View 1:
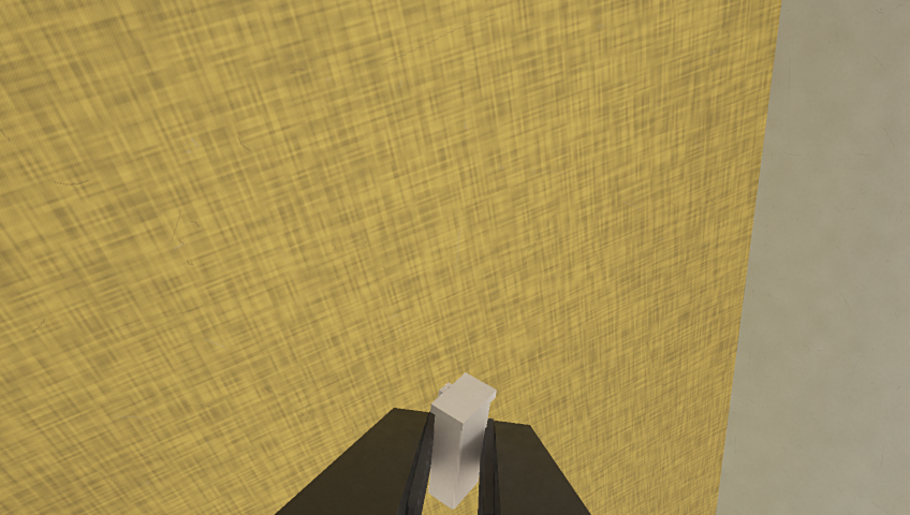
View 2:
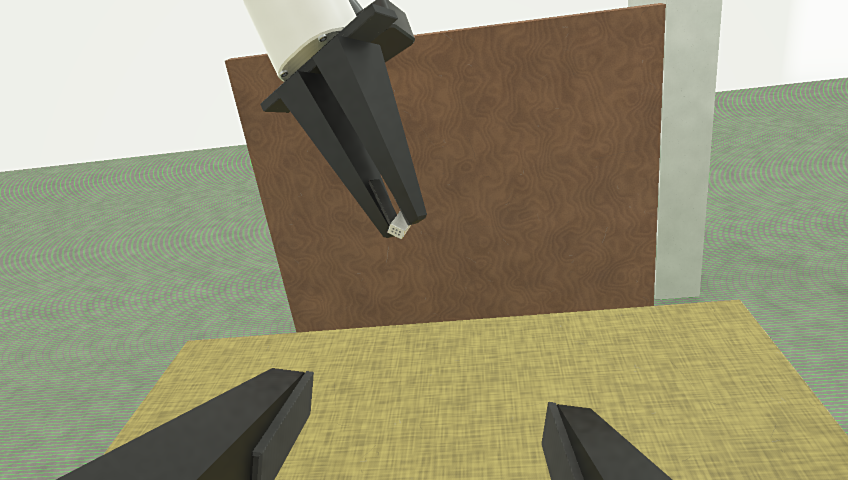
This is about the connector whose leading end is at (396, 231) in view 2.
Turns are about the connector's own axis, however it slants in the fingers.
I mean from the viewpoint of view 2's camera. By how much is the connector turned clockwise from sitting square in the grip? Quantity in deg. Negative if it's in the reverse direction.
-31
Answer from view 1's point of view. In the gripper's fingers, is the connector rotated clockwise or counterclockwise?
Clockwise
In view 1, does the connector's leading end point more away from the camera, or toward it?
Away
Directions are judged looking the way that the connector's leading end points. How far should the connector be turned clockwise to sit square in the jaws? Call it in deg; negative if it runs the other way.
-31
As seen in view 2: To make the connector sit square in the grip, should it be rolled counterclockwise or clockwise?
Clockwise
